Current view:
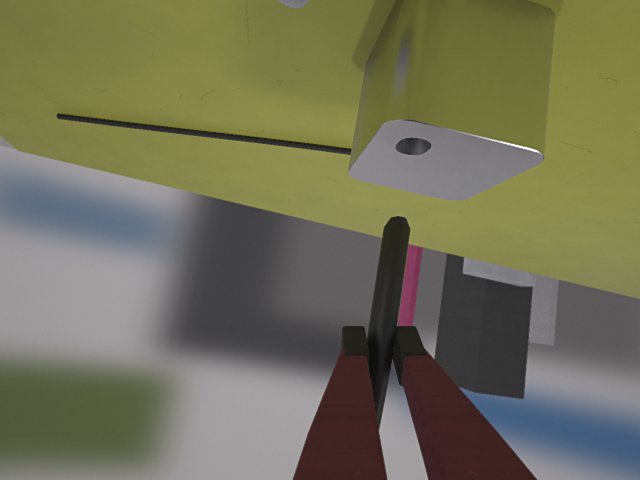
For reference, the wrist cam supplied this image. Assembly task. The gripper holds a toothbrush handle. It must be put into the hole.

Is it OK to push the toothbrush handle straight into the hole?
No. Turn the toothbrush handle 17° counterclockwise, as seen from its tail end. Then push it straight in.
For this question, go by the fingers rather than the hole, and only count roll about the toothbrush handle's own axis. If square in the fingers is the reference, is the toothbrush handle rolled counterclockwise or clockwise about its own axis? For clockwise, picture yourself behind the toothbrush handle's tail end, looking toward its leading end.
Clockwise
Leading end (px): (398,218)
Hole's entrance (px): (412,146)
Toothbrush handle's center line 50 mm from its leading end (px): (379,348)
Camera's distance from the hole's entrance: 17.4 cm
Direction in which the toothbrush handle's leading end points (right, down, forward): [0.17, -0.97, 0.18]
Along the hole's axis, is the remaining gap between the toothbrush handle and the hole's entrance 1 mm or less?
No
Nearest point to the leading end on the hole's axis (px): (402,218)
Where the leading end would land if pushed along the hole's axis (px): (408,147)
